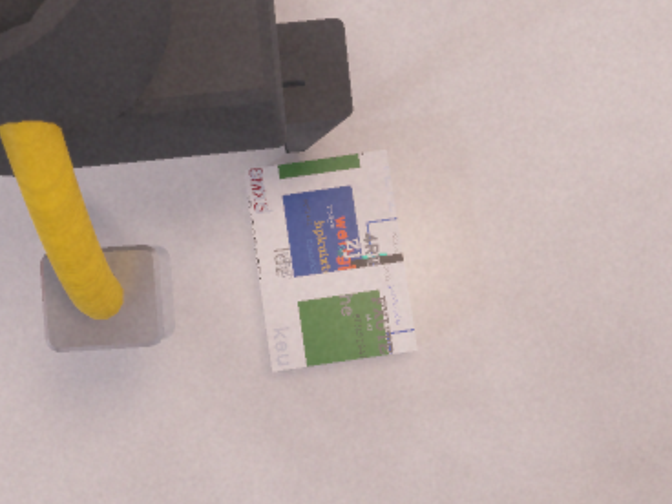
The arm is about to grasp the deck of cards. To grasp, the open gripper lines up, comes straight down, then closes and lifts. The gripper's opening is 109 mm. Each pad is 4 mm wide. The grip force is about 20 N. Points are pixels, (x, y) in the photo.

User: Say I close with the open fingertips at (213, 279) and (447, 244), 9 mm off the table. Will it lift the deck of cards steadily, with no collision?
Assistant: Yes
